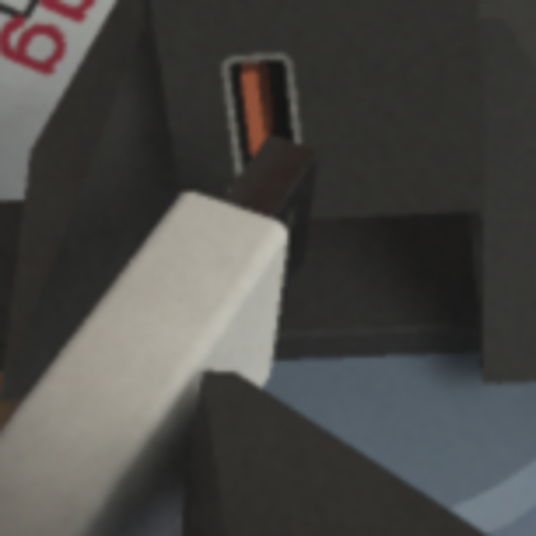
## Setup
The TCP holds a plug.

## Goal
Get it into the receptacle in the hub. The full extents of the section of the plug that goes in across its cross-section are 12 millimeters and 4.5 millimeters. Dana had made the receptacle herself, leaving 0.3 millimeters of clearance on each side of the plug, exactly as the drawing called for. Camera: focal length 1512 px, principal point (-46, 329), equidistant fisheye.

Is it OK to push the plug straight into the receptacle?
No. Tilt the plug's tail end 20° right and 8° towards the camera, pivoting on its tip. Roll it 12° counterclockwise, as seen from its tail end. Move the plug 3 mm left. Then push it straight in.
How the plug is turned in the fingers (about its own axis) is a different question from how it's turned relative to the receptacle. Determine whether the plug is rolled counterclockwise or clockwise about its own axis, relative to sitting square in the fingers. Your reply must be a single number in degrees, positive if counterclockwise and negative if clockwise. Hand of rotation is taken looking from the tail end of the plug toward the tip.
3
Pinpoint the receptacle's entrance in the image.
(264, 123)
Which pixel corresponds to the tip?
(287, 197)
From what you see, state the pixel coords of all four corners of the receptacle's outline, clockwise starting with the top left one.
(227, 62), (285, 58), (298, 182), (243, 185)
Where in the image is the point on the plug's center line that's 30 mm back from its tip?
(123, 439)
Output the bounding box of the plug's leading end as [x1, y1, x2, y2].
[257, 131, 319, 260]
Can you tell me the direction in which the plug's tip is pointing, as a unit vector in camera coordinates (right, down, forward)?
[0.52, -0.62, 0.59]
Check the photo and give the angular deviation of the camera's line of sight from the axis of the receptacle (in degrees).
28°
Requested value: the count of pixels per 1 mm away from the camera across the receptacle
9.8
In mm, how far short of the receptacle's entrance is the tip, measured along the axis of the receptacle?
13 mm
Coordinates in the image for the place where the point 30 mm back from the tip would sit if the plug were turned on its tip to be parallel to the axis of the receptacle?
(269, 428)
